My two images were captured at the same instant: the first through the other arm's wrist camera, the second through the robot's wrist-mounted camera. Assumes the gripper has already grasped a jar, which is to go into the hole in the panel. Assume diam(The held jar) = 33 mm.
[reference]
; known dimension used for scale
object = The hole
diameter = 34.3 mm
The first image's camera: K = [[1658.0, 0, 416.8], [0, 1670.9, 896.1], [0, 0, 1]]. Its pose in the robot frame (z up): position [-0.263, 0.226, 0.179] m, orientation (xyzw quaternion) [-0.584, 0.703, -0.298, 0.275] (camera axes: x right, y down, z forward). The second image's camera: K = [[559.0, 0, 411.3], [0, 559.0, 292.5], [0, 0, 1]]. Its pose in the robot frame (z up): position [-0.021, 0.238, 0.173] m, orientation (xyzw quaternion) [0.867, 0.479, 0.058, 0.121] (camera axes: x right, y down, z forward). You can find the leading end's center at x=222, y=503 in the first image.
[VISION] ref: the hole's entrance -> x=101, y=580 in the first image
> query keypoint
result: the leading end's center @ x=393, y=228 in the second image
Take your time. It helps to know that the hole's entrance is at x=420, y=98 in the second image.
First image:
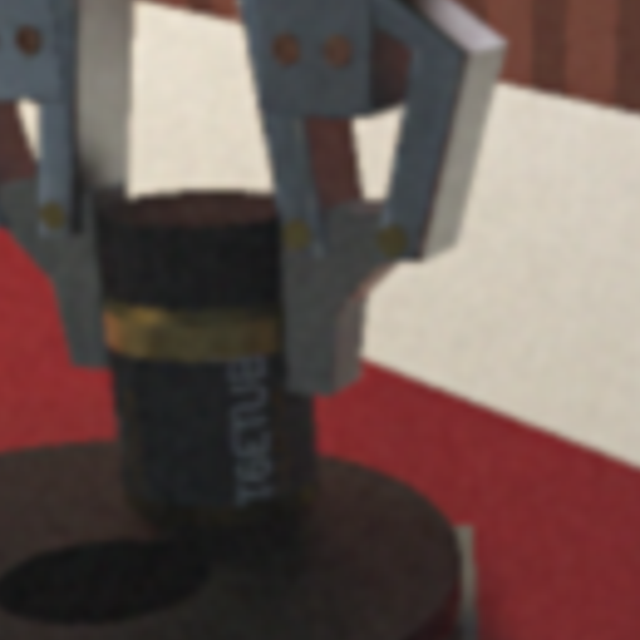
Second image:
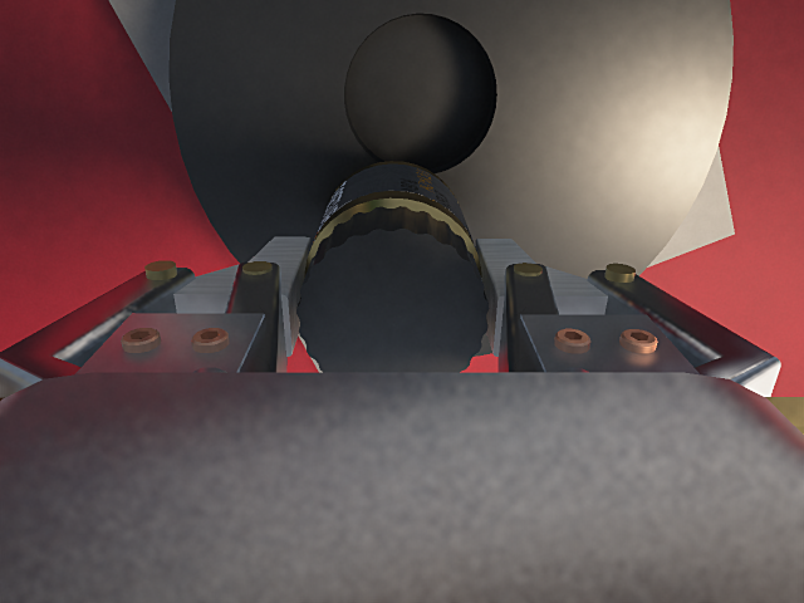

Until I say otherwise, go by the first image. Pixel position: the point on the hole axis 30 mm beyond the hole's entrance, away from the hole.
x=72, y=389

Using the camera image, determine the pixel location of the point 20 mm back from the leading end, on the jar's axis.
x=213, y=384

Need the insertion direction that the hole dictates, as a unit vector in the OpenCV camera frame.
[0.04, 0.83, 0.55]

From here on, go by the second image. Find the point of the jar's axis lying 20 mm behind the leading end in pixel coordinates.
x=393, y=259

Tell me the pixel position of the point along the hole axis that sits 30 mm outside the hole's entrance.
x=430, y=112

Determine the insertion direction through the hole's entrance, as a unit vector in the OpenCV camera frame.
[-0.04, -0.40, 0.92]

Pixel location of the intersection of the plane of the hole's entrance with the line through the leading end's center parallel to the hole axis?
x=393, y=225

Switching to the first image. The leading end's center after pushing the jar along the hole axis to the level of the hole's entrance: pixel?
x=224, y=519

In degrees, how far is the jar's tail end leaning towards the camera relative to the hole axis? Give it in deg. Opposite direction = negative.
-1

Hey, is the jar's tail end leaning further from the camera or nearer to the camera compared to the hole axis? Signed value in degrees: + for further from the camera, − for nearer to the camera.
1

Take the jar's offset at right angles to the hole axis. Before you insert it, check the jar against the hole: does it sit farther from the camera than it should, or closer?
Farther

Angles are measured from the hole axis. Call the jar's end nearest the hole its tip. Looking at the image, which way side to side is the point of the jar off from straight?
Left

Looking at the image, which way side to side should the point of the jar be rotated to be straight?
Right

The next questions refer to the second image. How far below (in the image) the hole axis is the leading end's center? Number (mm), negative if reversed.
29.2

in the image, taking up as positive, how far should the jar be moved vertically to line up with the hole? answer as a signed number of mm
+29.2 mm
